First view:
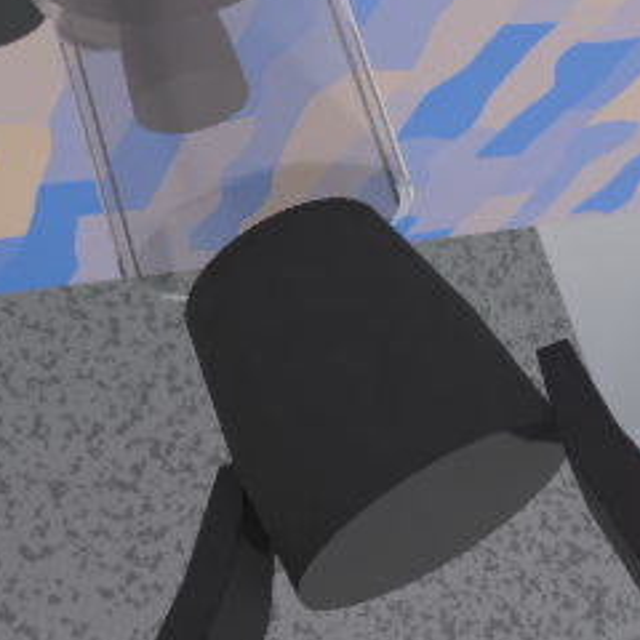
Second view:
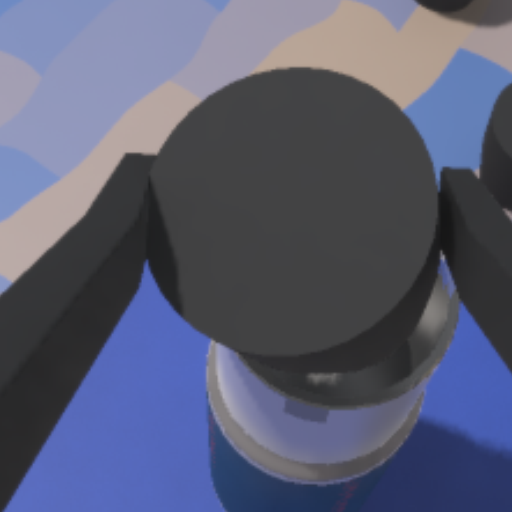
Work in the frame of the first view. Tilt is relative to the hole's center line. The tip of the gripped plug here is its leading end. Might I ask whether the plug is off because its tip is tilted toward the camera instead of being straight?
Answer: No
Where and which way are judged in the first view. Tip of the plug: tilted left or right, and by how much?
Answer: Left by 13°
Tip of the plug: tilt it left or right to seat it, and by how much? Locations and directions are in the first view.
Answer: Right by 13°
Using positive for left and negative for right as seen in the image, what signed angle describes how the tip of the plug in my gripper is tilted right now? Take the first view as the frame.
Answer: 13°
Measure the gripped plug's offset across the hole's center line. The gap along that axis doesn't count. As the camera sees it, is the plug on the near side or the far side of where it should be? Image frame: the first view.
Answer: the near side
